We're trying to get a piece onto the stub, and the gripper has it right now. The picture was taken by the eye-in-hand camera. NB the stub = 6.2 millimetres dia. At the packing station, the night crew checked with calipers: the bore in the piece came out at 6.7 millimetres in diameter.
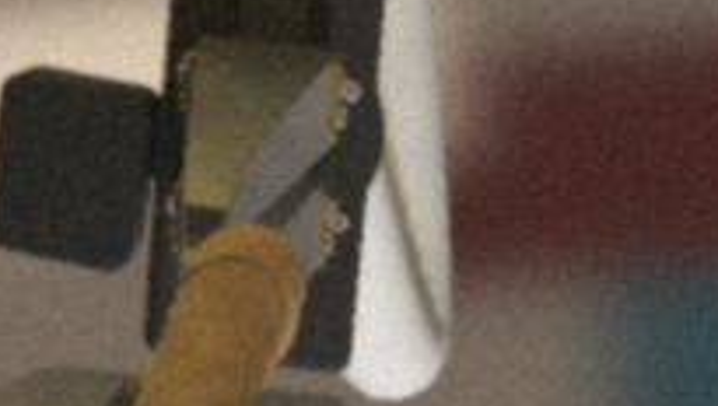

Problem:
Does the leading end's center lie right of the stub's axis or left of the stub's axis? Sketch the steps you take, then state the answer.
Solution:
Leading end at (248, 278), stub at (195, 271)
Gap along the axis ≈ 2.0 mm
Pushed straight on, it lands at (249, 275)
Its miss has a component of 53.5 px right
Scale that way ≈ 6.66 px/mm
Offset = 53.5 / 6.66 = 8.0 mm
So: Right
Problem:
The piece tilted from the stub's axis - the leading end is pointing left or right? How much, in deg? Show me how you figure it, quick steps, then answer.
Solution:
Leading end at (248, 278)
50 mm back along its center line: (202, 390)
If it were straight, that would be at (211, 385)
The difference has a component of 9.0 px left
At about 9.07 px/mm, that's 9.0 / 9.07 = 1.0 mm
Its back end leans asin(1.0 / 50) = 1° that way, so its leading end points right
So: Right, 1°
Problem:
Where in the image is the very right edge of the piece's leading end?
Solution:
(305, 279)
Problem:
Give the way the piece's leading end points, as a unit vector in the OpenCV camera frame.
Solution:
[-0.01, 0.00, 1.00]
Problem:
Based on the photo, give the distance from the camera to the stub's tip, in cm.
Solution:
19.2 cm
